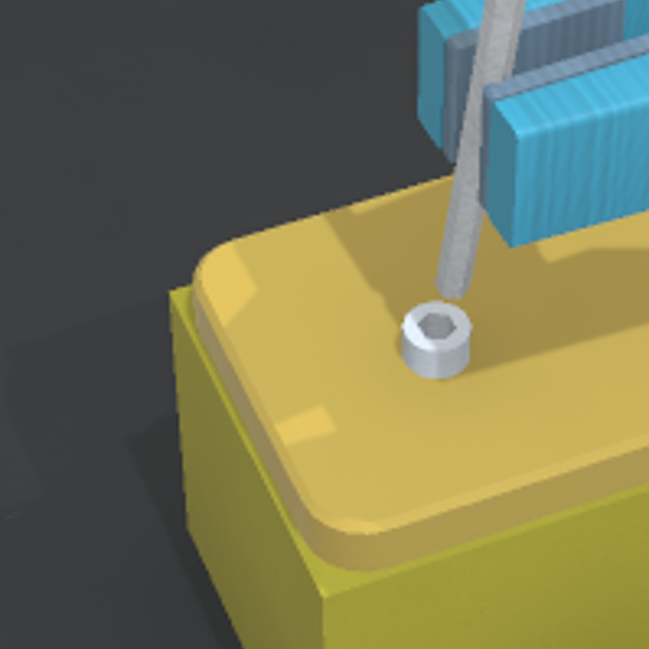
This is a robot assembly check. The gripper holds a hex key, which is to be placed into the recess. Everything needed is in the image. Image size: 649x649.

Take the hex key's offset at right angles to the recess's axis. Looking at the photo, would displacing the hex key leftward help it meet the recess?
Yes
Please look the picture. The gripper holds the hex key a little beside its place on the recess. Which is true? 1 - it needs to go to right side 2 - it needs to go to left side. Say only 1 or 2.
2
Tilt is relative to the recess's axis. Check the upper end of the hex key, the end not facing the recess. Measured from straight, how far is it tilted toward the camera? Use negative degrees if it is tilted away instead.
10°
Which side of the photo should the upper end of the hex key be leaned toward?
The left.
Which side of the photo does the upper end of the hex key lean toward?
The right.
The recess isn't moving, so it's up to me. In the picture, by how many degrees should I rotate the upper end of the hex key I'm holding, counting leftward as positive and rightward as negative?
5°
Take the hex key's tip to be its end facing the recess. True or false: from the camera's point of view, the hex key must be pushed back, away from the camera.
False
